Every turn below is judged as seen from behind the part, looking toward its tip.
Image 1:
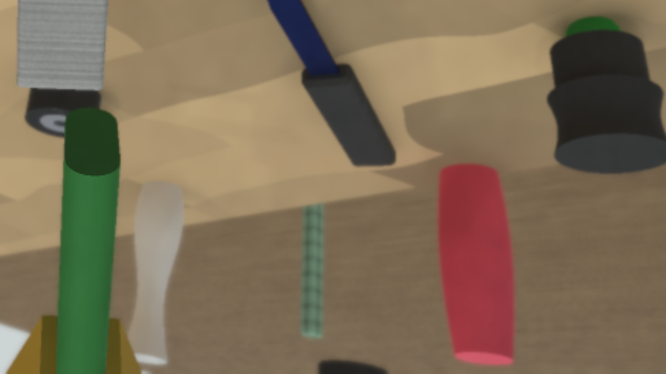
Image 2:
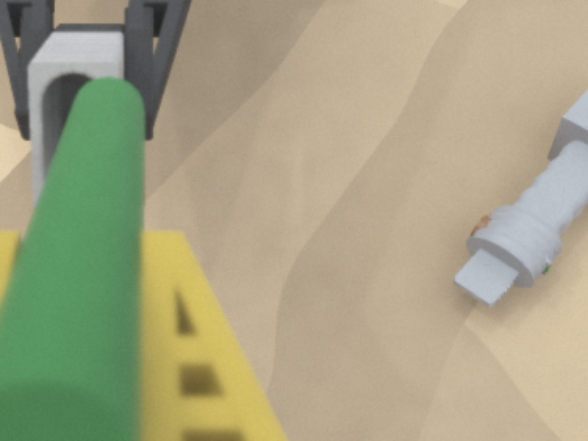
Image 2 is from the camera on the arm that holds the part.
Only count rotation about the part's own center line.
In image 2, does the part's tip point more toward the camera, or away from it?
Away
